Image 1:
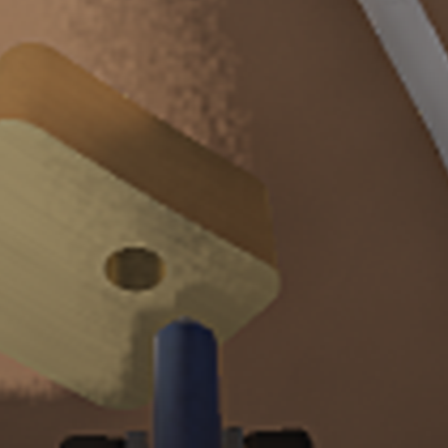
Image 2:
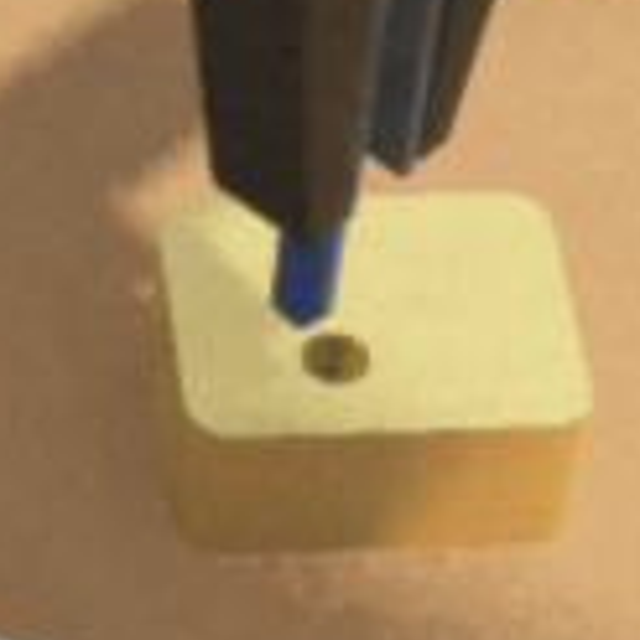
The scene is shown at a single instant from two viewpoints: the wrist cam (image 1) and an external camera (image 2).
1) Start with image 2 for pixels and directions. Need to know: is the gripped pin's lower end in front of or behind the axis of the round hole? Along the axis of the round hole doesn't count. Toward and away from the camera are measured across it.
In front

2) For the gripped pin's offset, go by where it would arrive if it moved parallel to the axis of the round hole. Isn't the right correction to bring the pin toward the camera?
No
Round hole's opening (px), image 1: (135, 269)
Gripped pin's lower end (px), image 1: (184, 319)
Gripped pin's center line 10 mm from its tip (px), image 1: (185, 384)
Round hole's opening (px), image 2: (334, 358)
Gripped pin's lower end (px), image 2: (299, 325)
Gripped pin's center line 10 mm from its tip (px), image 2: (309, 252)
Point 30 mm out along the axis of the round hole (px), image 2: (368, 137)
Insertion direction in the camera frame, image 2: [-0.03, 0.70, 0.71]
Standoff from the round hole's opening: 7.8 mm
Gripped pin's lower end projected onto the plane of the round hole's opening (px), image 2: (291, 381)
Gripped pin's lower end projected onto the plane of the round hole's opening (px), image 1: (184, 274)

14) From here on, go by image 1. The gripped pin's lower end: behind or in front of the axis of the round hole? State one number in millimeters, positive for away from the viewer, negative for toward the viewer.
0.6
